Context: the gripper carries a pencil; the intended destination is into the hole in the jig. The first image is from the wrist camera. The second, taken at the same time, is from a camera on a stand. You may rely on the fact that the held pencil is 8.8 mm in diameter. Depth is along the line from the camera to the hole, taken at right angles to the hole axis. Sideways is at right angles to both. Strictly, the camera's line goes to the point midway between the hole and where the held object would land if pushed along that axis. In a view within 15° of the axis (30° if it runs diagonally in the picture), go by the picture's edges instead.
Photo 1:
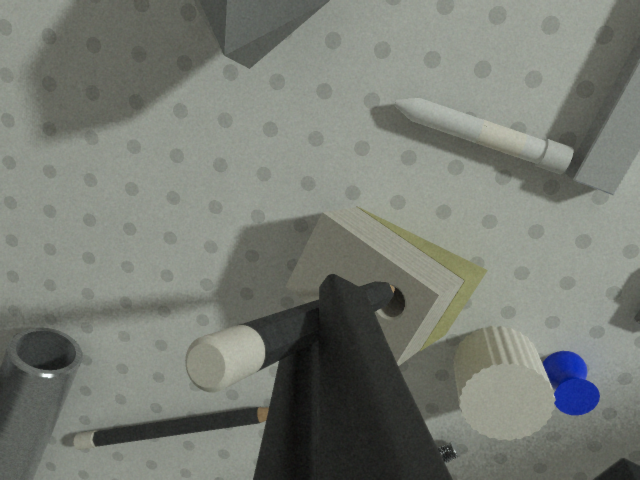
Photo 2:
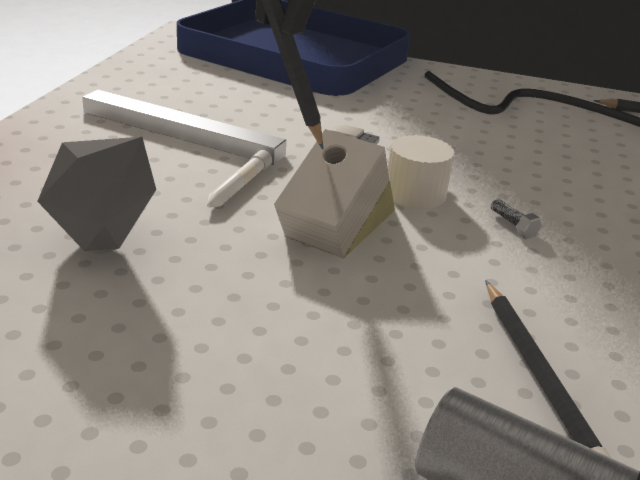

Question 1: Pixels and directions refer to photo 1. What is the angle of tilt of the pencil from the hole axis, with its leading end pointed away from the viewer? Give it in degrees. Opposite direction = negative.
+13
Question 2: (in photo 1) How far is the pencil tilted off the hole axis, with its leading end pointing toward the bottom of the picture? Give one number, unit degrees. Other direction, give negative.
0
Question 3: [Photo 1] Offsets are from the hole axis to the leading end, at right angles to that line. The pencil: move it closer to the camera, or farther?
Farther
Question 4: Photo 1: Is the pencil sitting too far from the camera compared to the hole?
No
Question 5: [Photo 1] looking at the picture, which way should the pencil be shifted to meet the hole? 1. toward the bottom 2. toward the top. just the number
1
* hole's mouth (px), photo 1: [389, 301]
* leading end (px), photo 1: [393, 288]
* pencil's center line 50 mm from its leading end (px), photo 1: [352, 305]
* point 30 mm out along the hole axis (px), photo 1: [349, 321]
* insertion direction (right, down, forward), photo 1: [0.53, -0.12, 0.84]
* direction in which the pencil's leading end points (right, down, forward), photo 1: [0.35, -0.01, 0.94]
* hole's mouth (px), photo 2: [334, 154]
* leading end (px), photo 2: [322, 149]
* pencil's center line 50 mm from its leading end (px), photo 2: [295, 68]
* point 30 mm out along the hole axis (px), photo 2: [325, 114]
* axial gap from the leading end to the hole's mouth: 2 mm
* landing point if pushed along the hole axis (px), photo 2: [323, 151]
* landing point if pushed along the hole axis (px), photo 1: [396, 286]
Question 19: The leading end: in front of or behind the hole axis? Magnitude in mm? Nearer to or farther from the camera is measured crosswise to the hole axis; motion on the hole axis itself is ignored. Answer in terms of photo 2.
behind, 4 mm
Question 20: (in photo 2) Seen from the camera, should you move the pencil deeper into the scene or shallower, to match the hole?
Shallower
